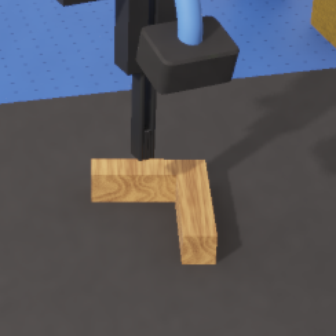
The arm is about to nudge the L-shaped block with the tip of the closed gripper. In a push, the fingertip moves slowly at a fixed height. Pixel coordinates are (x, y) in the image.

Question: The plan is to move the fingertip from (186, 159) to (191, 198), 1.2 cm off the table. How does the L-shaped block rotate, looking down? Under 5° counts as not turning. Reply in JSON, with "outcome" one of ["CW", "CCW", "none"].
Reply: {"outcome": "CW"}

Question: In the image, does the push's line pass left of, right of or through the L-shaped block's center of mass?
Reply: Right of it

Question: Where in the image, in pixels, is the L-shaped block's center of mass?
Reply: (170, 198)

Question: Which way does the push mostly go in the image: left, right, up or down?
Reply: down
